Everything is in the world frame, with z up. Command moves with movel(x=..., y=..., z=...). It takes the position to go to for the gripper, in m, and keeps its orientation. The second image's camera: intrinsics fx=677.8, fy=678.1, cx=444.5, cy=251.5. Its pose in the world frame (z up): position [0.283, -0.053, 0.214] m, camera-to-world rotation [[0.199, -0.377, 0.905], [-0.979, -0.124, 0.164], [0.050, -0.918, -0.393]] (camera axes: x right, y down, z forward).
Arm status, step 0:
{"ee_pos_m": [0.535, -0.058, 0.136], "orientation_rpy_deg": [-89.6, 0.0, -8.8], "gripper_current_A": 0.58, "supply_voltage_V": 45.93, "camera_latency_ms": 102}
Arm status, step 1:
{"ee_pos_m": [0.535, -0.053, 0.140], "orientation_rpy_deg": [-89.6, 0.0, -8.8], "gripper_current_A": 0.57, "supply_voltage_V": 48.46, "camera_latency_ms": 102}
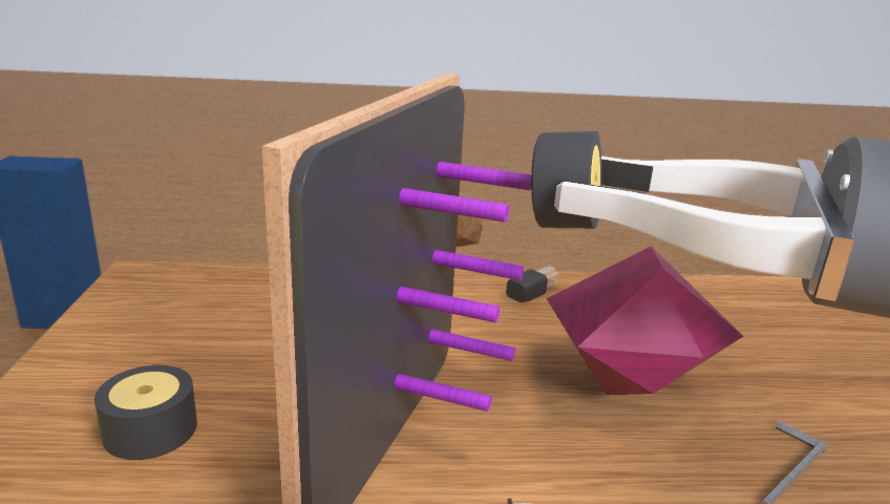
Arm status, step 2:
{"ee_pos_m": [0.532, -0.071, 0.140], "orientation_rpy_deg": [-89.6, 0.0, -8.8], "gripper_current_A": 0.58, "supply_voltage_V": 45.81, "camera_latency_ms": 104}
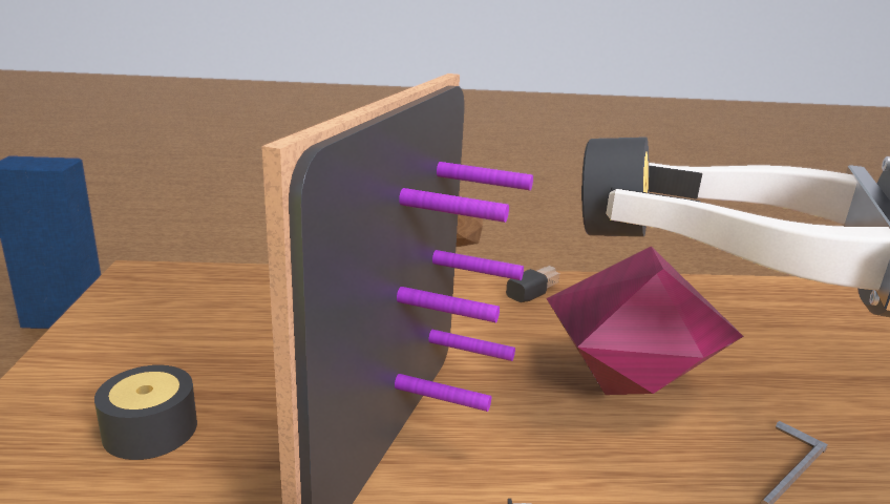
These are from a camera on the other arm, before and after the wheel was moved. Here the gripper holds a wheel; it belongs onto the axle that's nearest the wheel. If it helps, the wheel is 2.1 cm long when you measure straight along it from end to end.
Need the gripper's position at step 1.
[0.535, -0.053, 0.140]
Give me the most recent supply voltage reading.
45.81 V
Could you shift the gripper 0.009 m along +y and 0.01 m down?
movel(x=0.532, y=-0.062, z=0.130)
